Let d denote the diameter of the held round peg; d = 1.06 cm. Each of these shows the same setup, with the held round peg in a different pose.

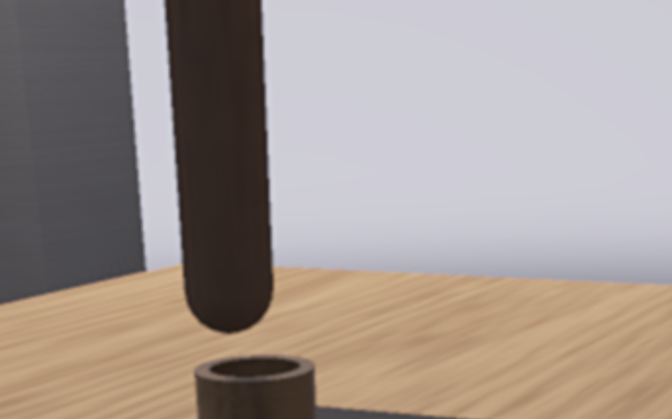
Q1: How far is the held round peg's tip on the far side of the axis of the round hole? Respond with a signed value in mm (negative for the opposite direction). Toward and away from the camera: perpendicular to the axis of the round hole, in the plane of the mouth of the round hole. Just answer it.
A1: -3.0
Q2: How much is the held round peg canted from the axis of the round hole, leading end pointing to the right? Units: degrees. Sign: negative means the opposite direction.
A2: 0
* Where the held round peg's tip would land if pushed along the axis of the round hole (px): (233, 373)
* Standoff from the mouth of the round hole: 4.9 mm

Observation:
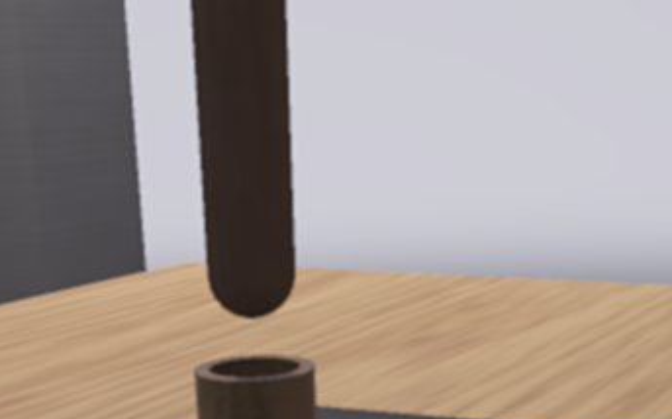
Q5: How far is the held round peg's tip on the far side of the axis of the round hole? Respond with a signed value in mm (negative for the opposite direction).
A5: -0.1
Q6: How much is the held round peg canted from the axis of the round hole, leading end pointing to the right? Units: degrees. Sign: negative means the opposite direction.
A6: 0
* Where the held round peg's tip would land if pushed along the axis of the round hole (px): (256, 367)
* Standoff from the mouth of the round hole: 6.0 mm
